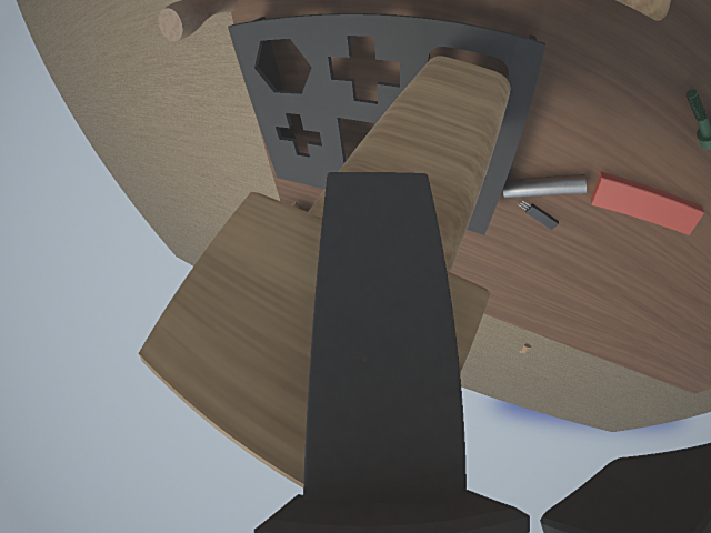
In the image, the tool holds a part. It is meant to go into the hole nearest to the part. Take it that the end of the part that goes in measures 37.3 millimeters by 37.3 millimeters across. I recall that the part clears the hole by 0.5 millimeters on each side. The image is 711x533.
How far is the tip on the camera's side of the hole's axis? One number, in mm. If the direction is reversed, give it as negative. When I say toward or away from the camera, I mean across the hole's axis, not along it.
-0.2

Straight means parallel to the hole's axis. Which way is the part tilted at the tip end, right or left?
Right

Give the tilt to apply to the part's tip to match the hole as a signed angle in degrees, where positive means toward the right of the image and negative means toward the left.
-3°

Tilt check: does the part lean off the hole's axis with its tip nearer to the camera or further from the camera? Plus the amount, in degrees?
5 degrees nearer

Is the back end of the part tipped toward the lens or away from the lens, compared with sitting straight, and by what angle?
Away from the lens, 5°

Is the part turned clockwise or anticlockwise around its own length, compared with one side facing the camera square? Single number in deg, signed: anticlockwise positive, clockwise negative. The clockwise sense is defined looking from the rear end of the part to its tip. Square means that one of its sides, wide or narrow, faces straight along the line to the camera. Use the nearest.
12

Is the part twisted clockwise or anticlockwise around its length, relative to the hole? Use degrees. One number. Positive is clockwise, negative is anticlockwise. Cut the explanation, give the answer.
3

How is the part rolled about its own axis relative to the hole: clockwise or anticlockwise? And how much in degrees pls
3 degrees clockwise
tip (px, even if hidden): [464, 98]
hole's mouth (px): [465, 87]
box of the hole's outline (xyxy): [425, 44, 511, 129]
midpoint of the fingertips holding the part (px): [372, 265]
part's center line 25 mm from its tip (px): [449, 126]
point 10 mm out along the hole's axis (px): [462, 95]
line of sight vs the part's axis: 31 degrees
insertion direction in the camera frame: [0.42, -0.79, 0.46]
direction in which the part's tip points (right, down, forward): [0.47, -0.80, 0.37]
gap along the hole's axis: 12.0 mm
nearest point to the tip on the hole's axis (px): [461, 96]
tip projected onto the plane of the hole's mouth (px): [467, 88]
